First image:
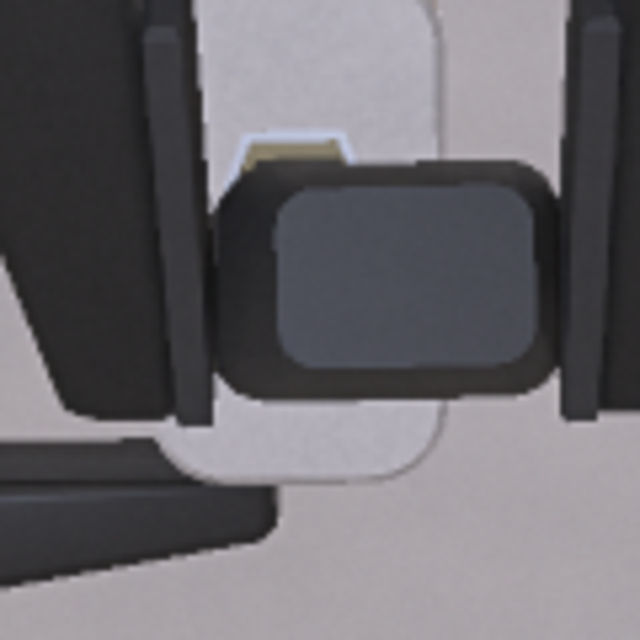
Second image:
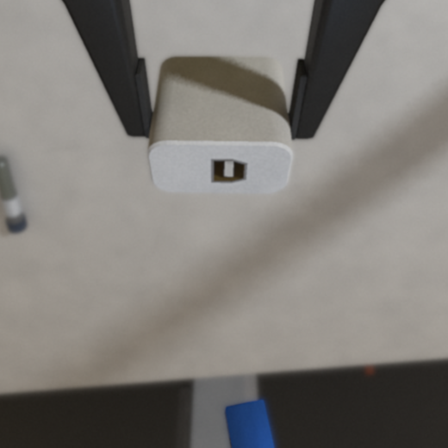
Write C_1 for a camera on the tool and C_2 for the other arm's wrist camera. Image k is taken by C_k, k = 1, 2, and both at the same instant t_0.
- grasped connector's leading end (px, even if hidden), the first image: (342, 295)
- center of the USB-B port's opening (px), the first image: (295, 197)
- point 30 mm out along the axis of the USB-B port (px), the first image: (280, 272)
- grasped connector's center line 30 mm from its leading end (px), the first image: (405, 276)
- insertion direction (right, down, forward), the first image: [0.06, -0.21, 0.98]
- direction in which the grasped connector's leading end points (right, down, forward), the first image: [-0.04, 0.00, 1.00]
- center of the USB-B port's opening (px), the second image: (228, 171)
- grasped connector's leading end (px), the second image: (243, 404)
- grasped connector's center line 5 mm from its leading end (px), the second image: (249, 436)
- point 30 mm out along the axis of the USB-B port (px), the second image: (229, 283)
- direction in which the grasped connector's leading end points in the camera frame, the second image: [-0.18, -0.79, 0.58]
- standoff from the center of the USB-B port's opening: 52 mm
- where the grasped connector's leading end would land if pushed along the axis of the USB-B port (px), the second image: (238, 180)
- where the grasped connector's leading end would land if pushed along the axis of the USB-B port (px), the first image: (352, 158)
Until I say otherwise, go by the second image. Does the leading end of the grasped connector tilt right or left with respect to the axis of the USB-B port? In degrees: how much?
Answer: left, 12°
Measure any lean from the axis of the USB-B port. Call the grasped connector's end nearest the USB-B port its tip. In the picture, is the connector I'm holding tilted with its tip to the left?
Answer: Yes
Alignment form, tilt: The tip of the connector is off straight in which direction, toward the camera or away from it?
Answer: The tip is off straight by 6° toward the camera.
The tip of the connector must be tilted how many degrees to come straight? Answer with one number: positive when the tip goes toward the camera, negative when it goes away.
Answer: -6°
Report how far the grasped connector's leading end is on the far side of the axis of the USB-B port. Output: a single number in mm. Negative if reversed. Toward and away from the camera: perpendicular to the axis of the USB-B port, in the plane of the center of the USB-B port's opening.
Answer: 4
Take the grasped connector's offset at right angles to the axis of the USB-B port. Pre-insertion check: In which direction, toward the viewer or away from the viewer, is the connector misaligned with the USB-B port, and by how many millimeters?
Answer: Away from the viewer, 4 mm
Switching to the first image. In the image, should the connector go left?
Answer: Yes
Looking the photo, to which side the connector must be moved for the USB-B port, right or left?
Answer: Left
